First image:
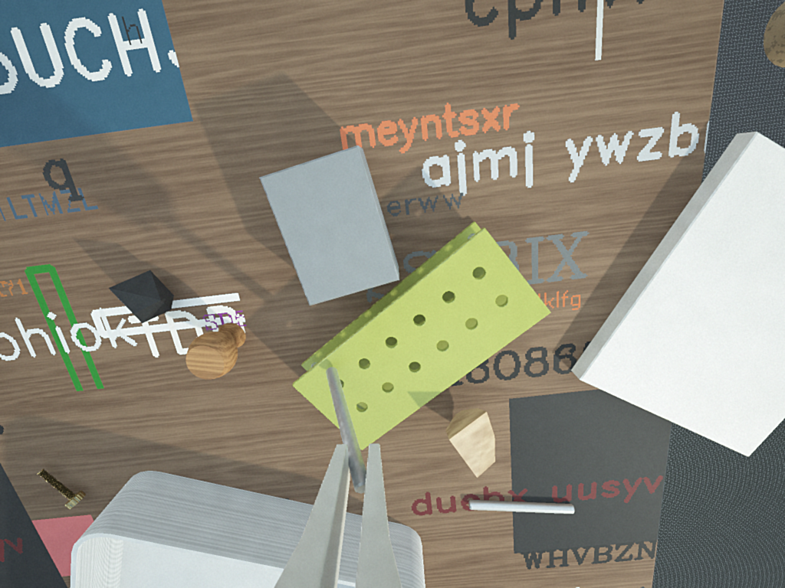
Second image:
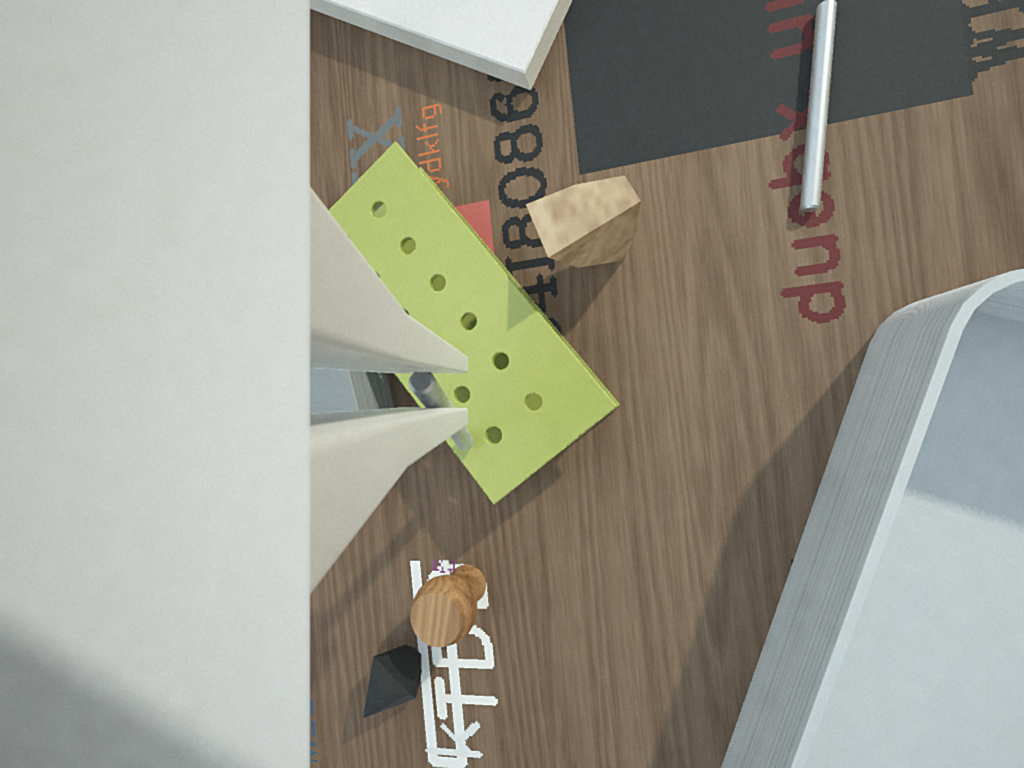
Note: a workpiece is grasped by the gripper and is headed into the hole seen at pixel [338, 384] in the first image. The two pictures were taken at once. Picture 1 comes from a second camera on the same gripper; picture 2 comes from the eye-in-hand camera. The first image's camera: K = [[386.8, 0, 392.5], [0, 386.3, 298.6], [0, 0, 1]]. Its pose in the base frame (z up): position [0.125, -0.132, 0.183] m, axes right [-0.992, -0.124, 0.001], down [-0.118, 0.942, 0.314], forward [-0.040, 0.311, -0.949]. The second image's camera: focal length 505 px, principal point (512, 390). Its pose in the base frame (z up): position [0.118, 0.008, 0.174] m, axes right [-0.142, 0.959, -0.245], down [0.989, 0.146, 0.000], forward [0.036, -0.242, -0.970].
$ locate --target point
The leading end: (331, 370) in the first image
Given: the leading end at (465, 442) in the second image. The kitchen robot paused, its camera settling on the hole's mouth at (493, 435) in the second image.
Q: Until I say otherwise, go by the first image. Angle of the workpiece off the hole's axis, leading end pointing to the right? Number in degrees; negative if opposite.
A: -20

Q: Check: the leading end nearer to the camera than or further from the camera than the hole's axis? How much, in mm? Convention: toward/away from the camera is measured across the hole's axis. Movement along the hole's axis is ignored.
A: Nearer, 7.3 mm

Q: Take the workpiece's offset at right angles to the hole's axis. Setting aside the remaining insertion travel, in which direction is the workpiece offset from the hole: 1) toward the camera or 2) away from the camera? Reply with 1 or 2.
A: 1

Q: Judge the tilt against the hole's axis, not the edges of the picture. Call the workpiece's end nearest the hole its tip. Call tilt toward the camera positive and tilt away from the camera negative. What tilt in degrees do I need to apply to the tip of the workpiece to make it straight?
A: -5°

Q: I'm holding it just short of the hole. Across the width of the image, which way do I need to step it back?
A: To the right.

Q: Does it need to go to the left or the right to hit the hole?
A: right
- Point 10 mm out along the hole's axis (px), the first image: (335, 396)
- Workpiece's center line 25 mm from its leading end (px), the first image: (341, 409)
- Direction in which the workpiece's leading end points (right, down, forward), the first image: [-0.30, -0.46, 0.83]
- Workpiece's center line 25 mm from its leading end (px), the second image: (452, 424)
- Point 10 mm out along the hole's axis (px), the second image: (483, 438)
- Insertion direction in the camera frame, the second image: [0.24, 0.00, 0.97]
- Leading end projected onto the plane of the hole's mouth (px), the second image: (467, 442)
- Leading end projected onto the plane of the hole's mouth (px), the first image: (331, 368)
